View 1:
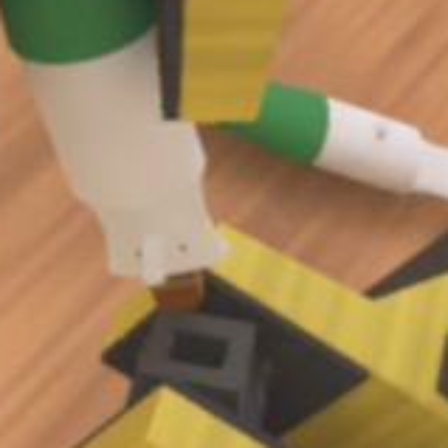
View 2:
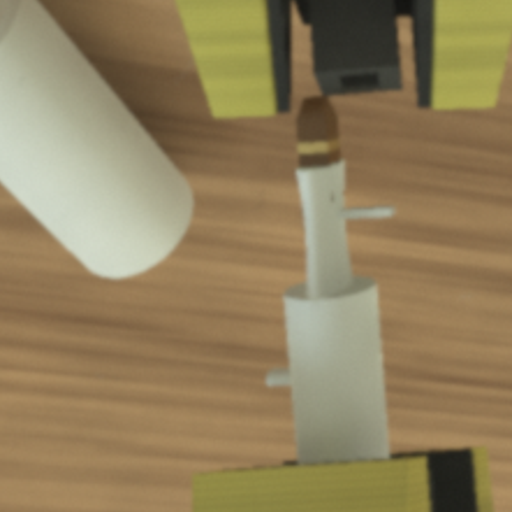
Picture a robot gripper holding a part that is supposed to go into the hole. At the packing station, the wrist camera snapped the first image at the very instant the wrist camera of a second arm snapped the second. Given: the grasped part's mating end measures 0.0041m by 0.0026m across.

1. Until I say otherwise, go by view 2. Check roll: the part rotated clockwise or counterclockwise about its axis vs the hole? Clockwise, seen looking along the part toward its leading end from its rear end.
Counterclockwise
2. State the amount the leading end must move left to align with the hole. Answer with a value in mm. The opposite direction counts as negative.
-3.8
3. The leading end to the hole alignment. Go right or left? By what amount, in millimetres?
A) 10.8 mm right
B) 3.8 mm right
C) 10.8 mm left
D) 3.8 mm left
B
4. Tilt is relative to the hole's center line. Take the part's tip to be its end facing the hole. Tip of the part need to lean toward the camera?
No
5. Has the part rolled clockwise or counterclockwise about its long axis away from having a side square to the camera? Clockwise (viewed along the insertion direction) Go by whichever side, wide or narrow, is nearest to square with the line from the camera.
Counterclockwise
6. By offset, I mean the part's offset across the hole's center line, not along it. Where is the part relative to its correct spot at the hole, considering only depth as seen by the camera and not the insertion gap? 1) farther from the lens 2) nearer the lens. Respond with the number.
1
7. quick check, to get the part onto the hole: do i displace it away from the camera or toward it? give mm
toward the camera, 2.3 mm
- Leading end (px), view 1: [184, 303]
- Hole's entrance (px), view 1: [198, 348]
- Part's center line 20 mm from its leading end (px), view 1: [125, 141]
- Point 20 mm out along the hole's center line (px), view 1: [208, 195]
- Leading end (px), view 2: [315, 96]
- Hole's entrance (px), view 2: [359, 81]
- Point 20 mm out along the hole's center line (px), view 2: [377, 322]
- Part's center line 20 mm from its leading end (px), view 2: [333, 328]
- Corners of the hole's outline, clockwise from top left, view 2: [338, 76], [377, 73], [379, 86], [342, 89]
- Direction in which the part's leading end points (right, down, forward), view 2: [-0.08, -0.99, -0.08]
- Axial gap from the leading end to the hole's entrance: 0.4 mm
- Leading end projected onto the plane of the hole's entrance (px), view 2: [314, 91]
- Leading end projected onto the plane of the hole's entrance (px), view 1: [184, 306]
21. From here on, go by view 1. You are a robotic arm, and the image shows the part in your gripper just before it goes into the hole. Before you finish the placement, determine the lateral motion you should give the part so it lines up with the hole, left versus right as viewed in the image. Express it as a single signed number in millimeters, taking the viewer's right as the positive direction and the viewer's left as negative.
+1.4 mm
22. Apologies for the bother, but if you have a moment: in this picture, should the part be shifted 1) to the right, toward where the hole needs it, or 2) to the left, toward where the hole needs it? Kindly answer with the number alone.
1
